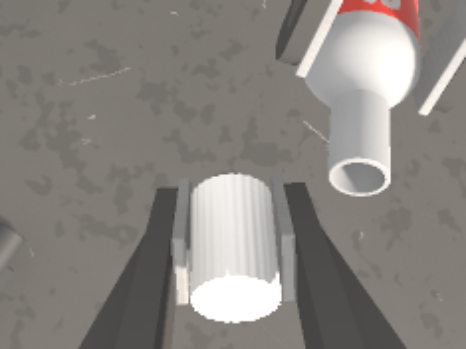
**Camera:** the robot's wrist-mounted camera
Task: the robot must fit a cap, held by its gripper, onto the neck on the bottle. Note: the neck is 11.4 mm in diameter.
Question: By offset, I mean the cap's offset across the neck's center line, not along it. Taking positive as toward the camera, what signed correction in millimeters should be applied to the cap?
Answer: +8.9 mm
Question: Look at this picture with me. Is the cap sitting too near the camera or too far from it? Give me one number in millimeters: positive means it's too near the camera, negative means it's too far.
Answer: -8.9 mm
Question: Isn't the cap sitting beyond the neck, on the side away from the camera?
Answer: Yes
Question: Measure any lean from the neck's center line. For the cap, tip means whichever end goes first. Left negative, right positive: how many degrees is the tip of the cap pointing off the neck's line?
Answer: -10°
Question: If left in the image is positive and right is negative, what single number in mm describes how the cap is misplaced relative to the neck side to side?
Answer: +23.6 mm
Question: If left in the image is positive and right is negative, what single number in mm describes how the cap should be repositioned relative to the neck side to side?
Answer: -23.6 mm
